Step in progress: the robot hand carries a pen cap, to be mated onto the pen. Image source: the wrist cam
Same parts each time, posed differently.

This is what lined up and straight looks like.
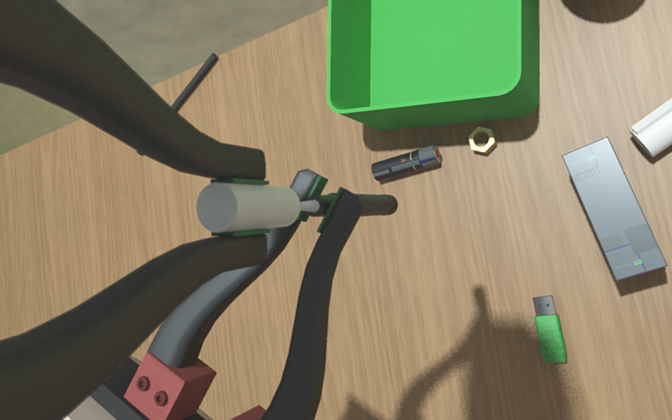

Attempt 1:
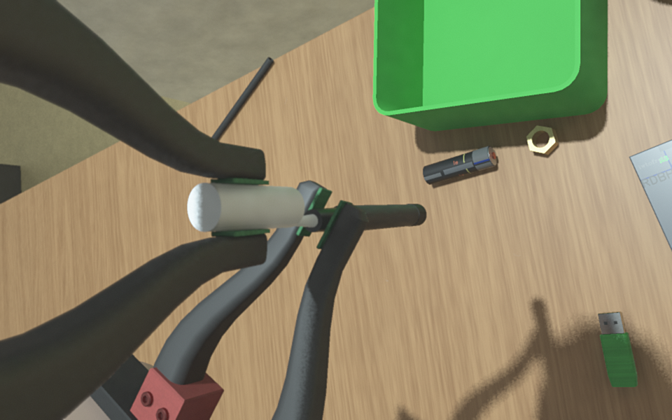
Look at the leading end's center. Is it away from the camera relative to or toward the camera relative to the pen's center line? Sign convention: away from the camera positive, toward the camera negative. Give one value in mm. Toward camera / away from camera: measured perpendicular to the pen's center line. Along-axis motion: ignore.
0

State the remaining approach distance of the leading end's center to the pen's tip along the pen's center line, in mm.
1 mm
